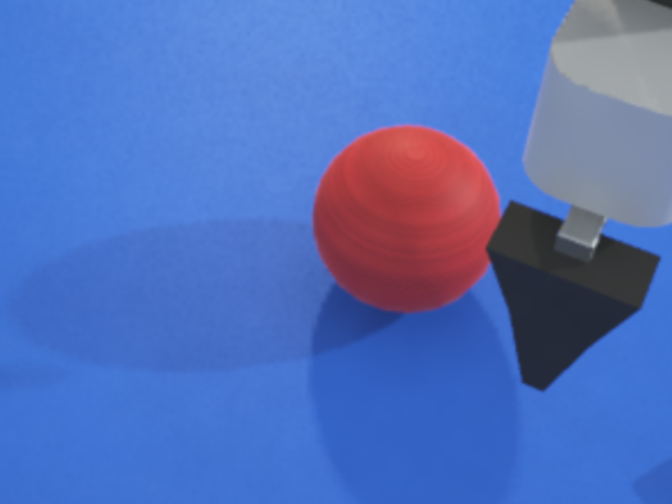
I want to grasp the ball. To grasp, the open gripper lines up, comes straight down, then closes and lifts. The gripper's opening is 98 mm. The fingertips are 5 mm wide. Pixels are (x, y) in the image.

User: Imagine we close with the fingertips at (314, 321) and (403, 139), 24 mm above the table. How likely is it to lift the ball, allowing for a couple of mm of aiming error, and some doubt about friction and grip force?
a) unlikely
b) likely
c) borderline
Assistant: b
